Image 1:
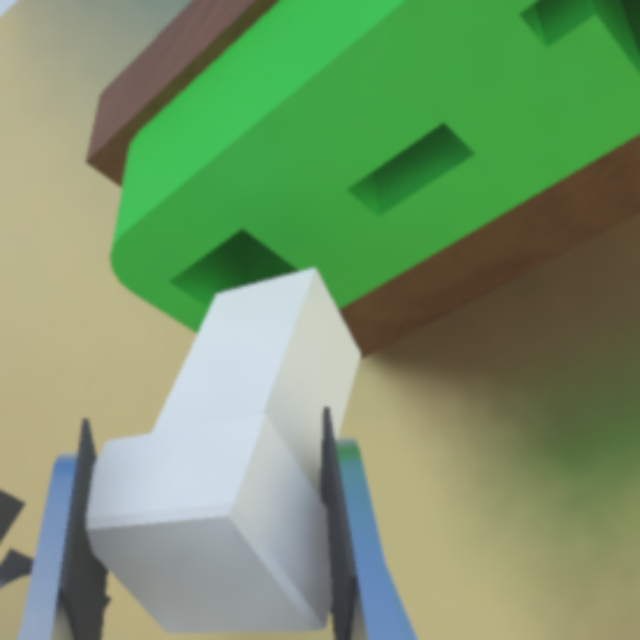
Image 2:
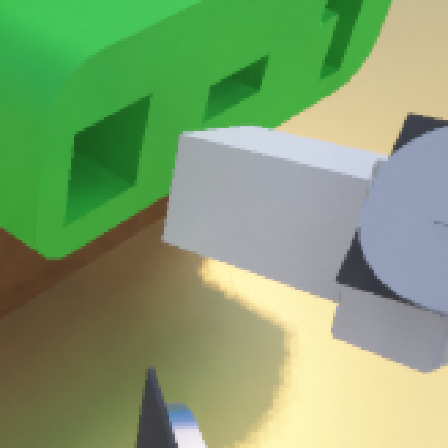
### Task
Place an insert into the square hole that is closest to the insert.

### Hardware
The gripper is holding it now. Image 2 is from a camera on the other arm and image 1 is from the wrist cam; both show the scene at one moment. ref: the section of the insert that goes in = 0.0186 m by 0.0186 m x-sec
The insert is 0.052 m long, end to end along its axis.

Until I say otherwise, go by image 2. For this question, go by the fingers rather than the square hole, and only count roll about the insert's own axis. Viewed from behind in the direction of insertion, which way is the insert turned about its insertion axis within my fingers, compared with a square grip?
Anticlockwise
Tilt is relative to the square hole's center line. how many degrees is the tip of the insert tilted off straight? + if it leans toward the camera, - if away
-12°
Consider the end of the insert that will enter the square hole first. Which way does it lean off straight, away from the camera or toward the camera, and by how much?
Away from the camera, 12°
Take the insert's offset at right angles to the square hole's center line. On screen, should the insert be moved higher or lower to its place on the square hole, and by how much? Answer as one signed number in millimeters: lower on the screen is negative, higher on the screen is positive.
-5.1 mm
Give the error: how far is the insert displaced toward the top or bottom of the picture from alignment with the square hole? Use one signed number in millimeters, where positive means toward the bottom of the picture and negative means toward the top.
-5.1 mm
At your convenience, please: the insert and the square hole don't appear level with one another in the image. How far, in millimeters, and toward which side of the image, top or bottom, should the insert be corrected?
Toward the bottom, 5.1 mm
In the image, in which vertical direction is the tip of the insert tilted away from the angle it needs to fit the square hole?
Down
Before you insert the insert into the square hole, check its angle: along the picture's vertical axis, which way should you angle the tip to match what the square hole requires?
Up
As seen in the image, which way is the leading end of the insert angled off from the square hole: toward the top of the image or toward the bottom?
bottom
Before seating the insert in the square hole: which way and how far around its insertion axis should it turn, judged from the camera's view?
counterclockwise 16°
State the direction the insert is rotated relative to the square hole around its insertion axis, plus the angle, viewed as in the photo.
clockwise, 16°
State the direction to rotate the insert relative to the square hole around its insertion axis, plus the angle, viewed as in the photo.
counterclockwise, 16°
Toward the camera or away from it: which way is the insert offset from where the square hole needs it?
Away
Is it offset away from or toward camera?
Away
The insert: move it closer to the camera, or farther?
Closer
